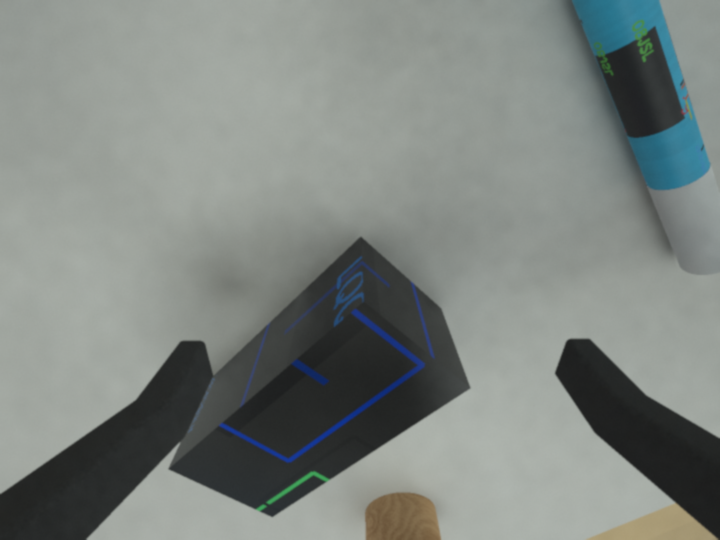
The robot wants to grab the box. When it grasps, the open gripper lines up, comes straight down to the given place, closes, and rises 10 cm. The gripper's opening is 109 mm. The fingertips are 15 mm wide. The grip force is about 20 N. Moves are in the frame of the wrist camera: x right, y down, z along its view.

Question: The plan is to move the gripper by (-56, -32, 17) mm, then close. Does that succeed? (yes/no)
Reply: no

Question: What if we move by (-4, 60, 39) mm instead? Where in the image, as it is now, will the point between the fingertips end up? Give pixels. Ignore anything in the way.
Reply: (369, 478)
